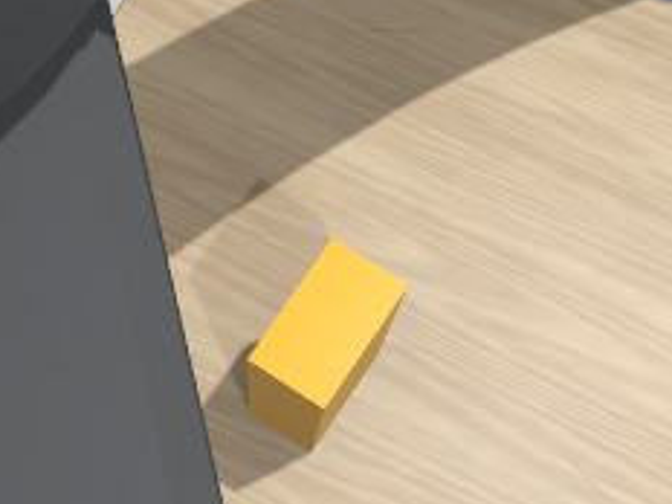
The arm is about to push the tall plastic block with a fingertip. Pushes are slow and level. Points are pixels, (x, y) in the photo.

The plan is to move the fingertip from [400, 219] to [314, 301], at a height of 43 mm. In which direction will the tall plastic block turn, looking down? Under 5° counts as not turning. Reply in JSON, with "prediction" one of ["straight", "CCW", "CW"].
{"prediction": "CCW"}
